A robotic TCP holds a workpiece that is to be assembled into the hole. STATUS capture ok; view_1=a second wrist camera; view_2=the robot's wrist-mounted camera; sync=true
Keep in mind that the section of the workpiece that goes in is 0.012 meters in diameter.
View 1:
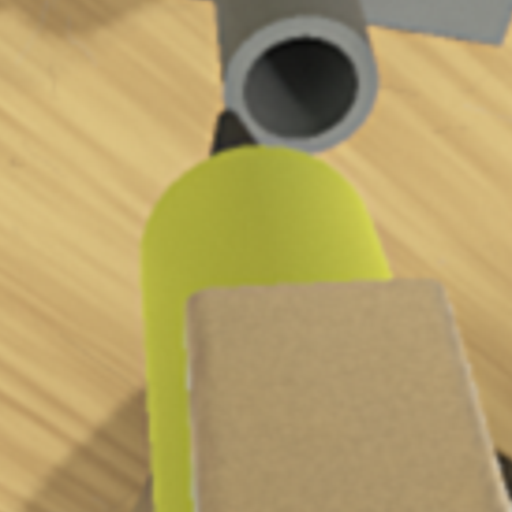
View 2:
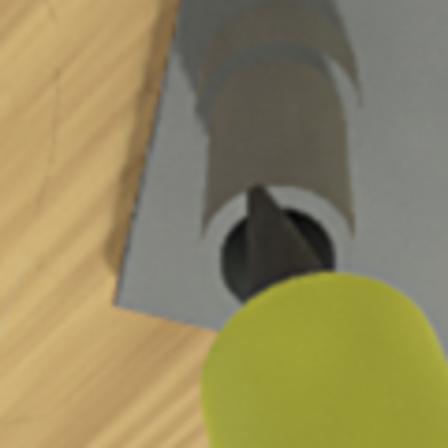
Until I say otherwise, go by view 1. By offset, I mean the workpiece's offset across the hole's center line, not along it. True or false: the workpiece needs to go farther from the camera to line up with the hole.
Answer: False
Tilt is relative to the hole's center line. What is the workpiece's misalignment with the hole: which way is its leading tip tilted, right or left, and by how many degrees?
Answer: Left, 3 degrees
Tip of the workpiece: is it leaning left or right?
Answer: Left.
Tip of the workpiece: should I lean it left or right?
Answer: Right.
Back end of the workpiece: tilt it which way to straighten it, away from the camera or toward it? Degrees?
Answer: Away from the camera, 9°
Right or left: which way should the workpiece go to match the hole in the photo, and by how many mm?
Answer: Right, 8.2 mm
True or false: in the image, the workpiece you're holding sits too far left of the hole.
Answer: True
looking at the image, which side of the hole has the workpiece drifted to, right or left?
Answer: left
